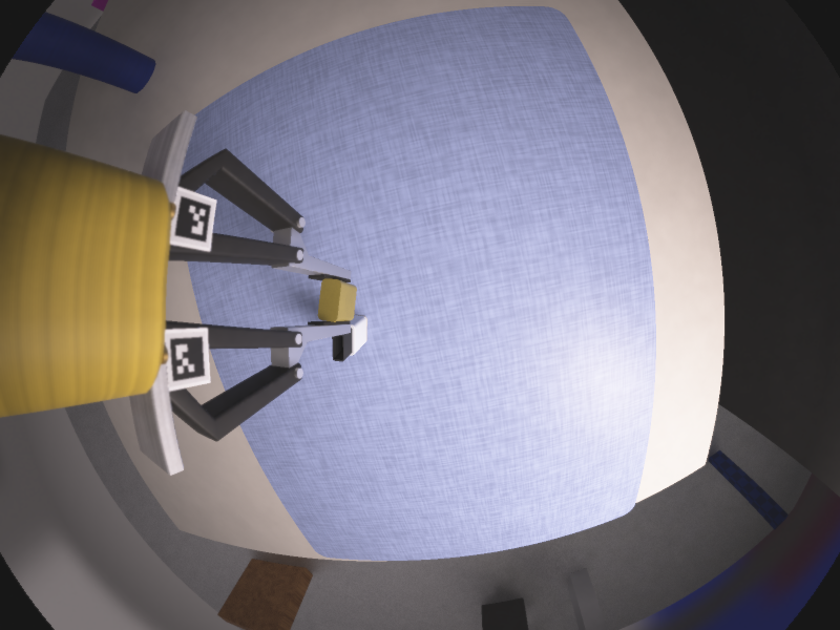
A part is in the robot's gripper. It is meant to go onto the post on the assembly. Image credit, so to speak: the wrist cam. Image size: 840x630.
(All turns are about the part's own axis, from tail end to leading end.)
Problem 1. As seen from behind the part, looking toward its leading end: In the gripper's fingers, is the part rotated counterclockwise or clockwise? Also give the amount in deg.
6° clockwise

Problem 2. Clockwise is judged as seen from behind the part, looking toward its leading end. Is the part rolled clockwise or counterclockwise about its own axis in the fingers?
clockwise

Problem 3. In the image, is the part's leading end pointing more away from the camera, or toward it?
away

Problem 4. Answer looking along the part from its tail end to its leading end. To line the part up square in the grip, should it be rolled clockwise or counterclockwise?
counterclockwise
